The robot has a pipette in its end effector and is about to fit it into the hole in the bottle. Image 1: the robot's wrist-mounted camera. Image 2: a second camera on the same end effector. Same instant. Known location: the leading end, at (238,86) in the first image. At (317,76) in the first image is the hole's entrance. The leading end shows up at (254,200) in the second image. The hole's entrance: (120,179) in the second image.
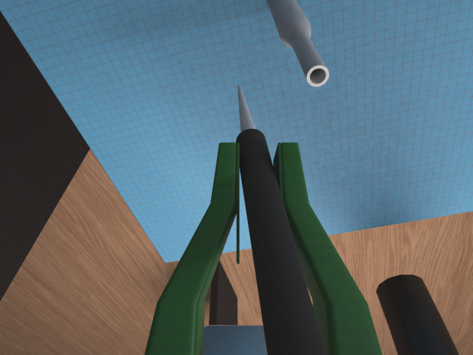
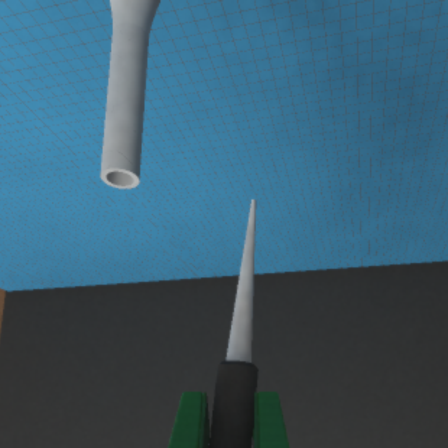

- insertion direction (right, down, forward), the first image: [-0.01, -0.64, 0.77]
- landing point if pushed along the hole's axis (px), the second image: (254,177)
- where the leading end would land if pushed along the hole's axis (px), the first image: (238,80)
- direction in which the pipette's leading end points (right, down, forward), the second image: [0.09, -0.98, 0.19]
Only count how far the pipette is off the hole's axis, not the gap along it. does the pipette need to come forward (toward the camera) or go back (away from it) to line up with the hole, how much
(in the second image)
back, 6.5 mm
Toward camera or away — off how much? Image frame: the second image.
6.5 mm toward the camera.
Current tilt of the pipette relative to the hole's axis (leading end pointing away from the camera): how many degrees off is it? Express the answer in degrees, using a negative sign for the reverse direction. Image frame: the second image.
-1
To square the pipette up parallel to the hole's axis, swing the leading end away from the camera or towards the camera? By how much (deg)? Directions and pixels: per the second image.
away, 1°
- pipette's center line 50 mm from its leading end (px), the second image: (234,401)
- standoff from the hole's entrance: 6.1 mm
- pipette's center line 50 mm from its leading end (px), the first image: (253,155)
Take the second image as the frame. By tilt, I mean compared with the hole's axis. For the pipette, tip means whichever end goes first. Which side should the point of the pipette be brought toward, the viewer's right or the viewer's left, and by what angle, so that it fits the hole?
The viewer's left, 4°
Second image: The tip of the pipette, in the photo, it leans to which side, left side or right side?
right
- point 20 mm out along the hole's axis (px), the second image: (114,253)
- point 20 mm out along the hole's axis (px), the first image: (328,97)
